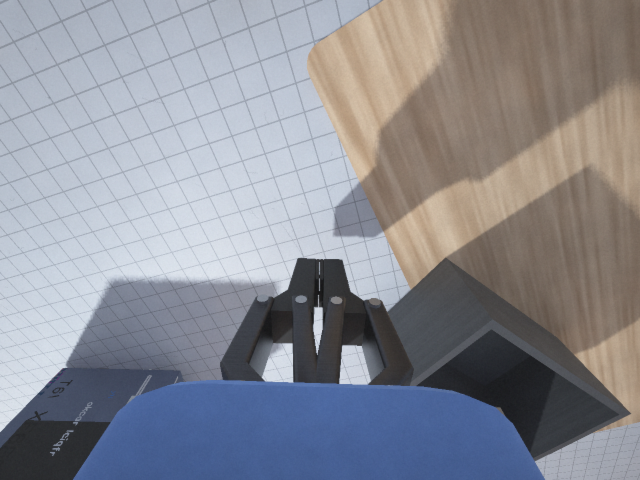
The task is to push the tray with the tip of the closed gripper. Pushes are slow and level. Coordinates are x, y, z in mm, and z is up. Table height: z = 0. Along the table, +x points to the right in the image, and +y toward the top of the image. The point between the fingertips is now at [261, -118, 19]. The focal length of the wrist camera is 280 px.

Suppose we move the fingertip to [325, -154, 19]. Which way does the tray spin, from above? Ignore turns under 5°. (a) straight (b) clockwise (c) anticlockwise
a

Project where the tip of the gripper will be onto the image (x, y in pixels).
[429, 326]

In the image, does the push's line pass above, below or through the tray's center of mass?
Through it

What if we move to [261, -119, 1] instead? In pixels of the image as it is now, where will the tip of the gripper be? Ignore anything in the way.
[320, 256]

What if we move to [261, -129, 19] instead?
[319, 289]

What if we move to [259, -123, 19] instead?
[316, 280]
